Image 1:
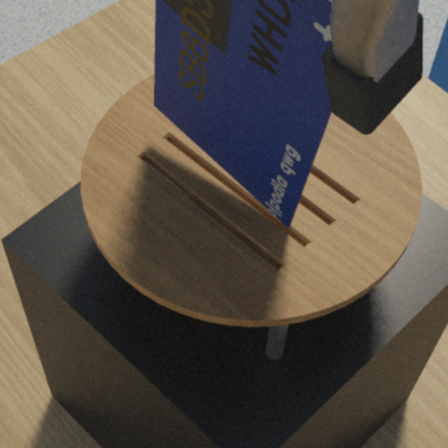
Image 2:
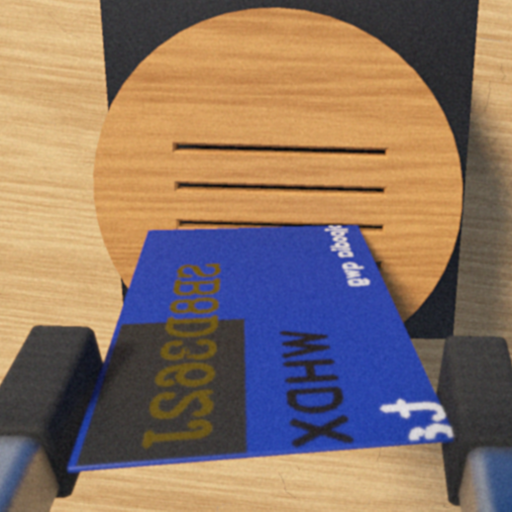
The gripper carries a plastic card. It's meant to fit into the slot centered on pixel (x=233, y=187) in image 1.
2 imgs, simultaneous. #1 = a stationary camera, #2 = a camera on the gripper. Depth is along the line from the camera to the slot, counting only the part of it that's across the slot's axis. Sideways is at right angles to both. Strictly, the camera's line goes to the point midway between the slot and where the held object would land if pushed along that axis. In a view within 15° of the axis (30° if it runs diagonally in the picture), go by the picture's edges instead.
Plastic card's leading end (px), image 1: (220, 164)
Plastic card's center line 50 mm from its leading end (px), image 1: (237, 56)
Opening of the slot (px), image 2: (281, 226)
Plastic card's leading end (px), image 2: (255, 228)
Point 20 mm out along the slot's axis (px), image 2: (273, 250)
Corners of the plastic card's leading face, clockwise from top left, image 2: (154, 229), (352, 225), (352, 228), (154, 232)
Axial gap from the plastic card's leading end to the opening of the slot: 4.4 mm
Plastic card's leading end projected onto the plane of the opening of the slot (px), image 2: (258, 224)
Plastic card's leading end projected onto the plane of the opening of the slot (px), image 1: (219, 174)

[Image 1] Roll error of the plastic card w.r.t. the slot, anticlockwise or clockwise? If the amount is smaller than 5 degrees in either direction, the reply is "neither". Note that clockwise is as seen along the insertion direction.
neither

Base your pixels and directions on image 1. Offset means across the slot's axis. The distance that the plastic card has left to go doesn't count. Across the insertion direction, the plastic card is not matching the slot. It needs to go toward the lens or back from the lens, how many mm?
Toward the lens, 4.5 mm.

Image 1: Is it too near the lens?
No

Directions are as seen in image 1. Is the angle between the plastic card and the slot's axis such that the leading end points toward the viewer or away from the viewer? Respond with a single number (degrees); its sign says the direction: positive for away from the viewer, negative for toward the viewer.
10

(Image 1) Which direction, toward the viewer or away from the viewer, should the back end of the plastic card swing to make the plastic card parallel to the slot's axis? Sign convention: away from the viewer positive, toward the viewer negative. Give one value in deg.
10

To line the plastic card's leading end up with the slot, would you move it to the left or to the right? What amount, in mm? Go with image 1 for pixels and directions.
Right, 4.3 mm

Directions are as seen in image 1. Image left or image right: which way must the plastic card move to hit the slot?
Image right

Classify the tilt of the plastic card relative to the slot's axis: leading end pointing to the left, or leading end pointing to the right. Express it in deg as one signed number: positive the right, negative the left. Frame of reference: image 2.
-10

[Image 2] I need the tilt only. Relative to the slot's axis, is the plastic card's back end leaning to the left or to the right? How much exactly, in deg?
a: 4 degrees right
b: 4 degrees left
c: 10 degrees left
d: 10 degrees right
d

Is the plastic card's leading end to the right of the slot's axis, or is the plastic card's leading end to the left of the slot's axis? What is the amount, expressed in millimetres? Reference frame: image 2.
Left, 6.0 mm

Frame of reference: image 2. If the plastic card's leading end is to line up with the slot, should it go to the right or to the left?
Right
